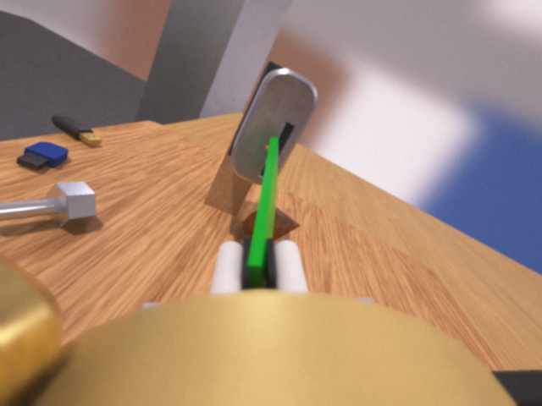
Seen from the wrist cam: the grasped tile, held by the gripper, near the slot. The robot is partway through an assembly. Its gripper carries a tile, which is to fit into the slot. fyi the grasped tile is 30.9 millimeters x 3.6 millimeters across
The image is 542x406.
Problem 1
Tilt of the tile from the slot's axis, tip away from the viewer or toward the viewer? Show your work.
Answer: Tip at (274, 165)
50 mm back along its center line: (264, 239)
If it were straight, that would be at (282, 210)
The difference has a component of 26.9 px away from the viewer
At about 2.5 px/mm, that's 26.9 / 2.5 = 10.8 mm
Its rear end leans asin(10.8 / 50) = 12° that way, so its tip points toward the viewer
Answer: Toward
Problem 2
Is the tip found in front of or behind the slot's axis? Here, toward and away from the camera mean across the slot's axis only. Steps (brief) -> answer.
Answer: Tip at (274, 165), slot at (276, 151)
Gap along the axis ≈ 12.2 mm
Pushed straight in, it lands at (272, 158)
Its miss has a component of 6.2 px away from the viewer
Scale that way ≈ 1.82 px/mm
Offset = 6.2 / 1.82 = 3.4 mm
Answer: Behind
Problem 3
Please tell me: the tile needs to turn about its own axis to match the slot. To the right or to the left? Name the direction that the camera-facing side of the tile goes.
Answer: Right
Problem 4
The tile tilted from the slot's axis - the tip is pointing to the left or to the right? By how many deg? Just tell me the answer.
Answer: 10° right
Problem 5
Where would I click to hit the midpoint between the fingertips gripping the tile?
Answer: (258, 266)
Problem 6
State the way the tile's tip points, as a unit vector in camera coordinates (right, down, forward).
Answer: [0.09, -0.63, 0.77]
